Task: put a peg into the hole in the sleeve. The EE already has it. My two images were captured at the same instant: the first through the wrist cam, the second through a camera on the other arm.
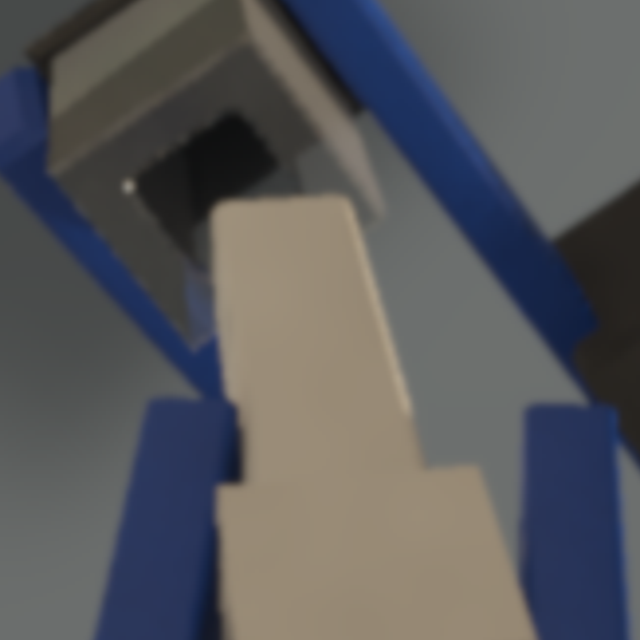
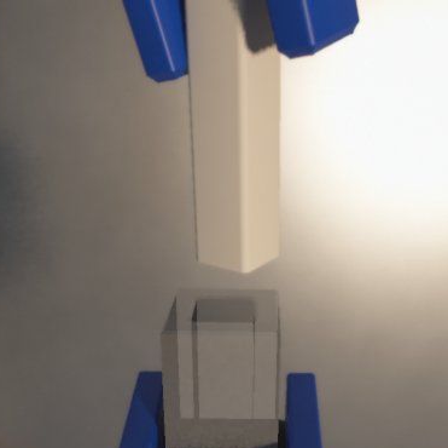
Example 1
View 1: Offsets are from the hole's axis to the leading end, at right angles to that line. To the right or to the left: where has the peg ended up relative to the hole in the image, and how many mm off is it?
To the right, 2.9 mm
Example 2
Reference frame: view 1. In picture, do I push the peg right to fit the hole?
No
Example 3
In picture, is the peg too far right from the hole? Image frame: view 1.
Yes
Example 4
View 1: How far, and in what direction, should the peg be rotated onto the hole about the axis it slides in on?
33 degrees counterclockwise
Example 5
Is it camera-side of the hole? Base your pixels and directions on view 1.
No.
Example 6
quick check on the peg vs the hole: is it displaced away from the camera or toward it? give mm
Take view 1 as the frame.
away from the camera, 1.5 mm
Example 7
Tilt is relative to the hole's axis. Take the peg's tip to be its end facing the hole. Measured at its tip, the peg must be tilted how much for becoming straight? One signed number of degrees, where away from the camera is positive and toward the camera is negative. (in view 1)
+2°
